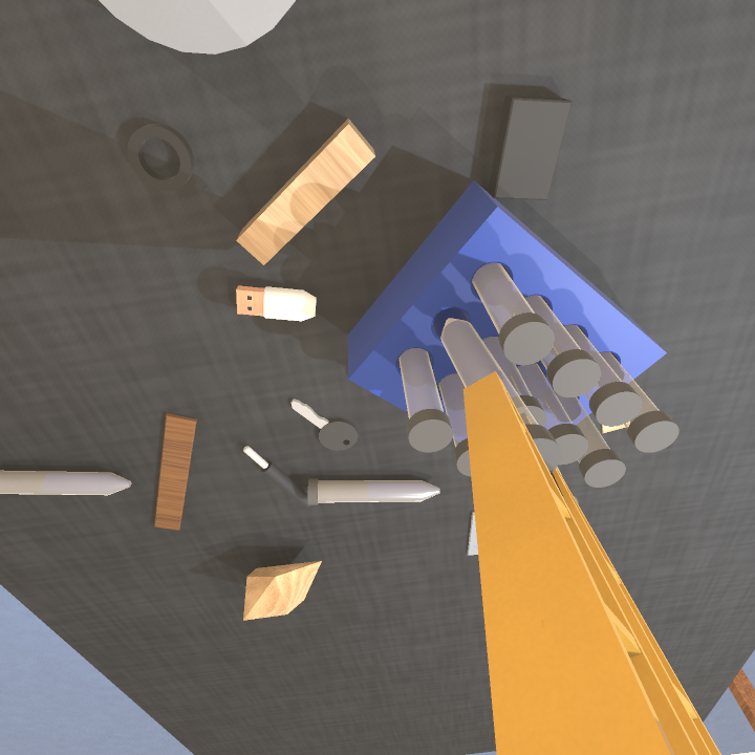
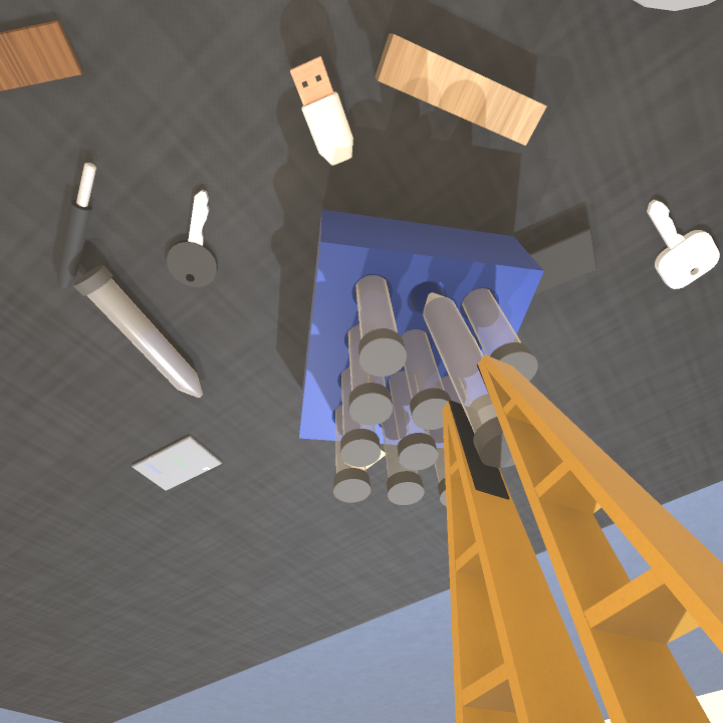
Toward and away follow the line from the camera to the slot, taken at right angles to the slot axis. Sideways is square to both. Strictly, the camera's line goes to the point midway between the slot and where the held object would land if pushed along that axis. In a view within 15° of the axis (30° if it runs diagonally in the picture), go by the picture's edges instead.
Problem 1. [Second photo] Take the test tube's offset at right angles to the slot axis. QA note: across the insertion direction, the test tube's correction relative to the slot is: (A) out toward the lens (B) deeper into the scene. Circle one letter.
B
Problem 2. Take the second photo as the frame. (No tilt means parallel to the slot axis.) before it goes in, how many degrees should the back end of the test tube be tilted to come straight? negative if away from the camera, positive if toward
+4°
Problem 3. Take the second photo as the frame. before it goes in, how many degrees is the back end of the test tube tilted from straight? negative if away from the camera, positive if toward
-4°
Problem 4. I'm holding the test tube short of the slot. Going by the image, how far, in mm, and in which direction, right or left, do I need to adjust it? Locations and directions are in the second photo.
2.2 mm, left
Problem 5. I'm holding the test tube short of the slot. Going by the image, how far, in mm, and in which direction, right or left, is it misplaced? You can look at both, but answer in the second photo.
2.2 mm, right
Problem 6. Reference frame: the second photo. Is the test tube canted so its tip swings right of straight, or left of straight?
Left
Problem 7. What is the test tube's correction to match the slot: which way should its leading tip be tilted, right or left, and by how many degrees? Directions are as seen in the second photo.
Right, 3 degrees
